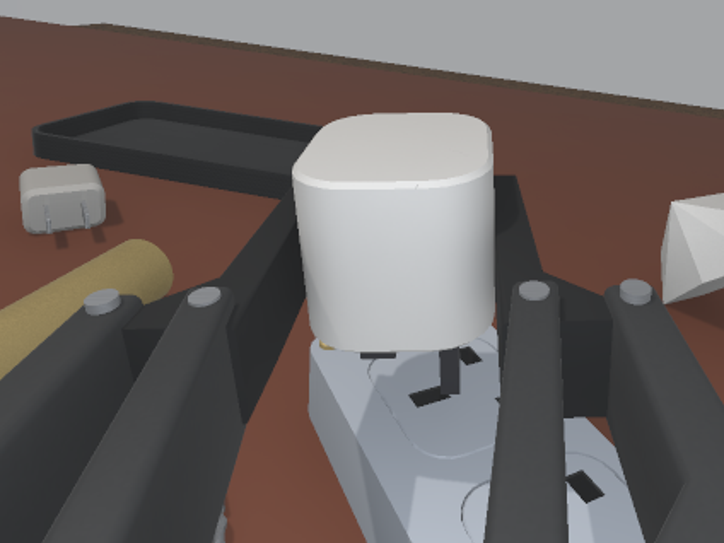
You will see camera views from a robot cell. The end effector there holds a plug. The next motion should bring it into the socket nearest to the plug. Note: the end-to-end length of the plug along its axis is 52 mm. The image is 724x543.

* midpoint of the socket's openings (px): [456, 388]
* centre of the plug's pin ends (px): [411, 354]
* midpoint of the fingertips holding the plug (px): [408, 212]
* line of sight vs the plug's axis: 53 degrees
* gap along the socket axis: 14.5 mm
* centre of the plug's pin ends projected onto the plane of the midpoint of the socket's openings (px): [407, 406]
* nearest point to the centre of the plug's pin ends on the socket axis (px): [461, 337]
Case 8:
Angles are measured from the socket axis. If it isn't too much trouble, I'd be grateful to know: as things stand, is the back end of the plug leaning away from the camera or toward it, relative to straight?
Toward
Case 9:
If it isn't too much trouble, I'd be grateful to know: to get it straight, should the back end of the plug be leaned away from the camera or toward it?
Away
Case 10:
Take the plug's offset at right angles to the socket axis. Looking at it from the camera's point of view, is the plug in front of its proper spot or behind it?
front
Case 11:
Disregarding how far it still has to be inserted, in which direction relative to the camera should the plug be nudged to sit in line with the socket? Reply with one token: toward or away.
away
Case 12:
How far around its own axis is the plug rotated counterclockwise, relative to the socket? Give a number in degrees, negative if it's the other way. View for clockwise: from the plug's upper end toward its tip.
-30
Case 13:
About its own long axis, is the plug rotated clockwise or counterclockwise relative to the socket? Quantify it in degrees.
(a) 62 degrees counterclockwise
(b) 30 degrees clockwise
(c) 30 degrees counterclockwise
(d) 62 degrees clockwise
b
